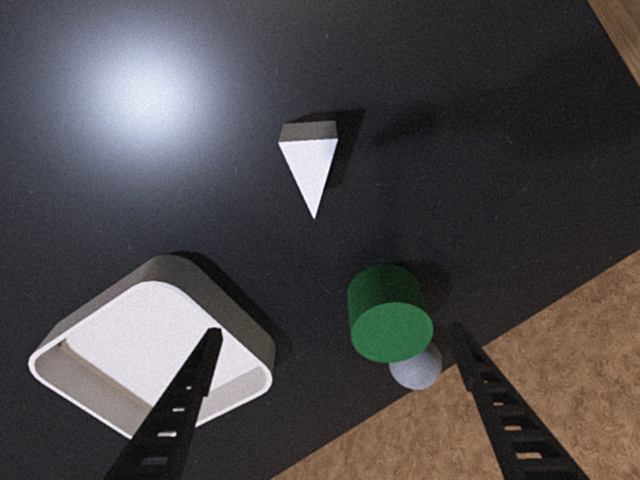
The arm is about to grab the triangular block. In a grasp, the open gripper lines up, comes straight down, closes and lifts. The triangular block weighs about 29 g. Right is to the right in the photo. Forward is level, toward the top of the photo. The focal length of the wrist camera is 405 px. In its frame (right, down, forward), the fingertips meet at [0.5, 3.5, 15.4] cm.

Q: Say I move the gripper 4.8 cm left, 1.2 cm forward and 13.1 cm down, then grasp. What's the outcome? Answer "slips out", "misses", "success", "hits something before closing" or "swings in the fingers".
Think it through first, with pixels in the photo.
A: Open fingertips: [186, 174] and [319, 171]
Their height above the table: 1.9 cm
Way in: a finger hits the triangular block at [321, 179].
Answer: hits something before closing

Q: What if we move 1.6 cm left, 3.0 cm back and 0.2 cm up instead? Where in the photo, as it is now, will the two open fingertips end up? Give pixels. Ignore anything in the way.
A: [191, 391] and [397, 387]

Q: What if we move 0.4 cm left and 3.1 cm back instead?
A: [222, 388] and [424, 384]

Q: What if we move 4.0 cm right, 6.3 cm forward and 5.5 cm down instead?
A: [326, 128] and [531, 123]

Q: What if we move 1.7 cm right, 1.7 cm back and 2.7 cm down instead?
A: [275, 318] and [460, 315]

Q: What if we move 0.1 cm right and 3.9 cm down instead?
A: [241, 272] and [424, 268]

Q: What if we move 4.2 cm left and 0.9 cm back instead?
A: [118, 350] and [334, 345]
